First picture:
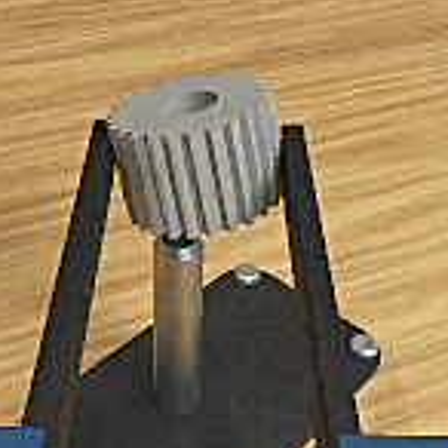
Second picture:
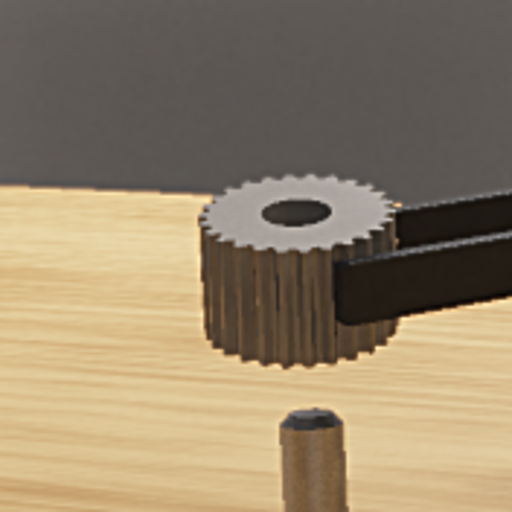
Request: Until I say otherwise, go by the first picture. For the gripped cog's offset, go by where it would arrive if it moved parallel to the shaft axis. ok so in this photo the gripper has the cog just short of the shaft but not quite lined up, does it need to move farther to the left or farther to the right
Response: farther to the left

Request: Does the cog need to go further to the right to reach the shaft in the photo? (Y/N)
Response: N

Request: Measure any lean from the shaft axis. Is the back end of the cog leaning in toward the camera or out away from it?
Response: away

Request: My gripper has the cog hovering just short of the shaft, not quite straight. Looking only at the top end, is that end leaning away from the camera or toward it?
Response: Away from the camera.

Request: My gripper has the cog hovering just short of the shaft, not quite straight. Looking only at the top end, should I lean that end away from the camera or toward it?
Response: Toward the camera.

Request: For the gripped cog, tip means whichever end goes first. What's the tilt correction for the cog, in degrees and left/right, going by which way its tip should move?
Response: 12° left

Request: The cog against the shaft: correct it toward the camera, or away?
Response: away

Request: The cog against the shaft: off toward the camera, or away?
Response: toward the camera

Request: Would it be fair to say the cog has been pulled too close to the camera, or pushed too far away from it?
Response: pulled
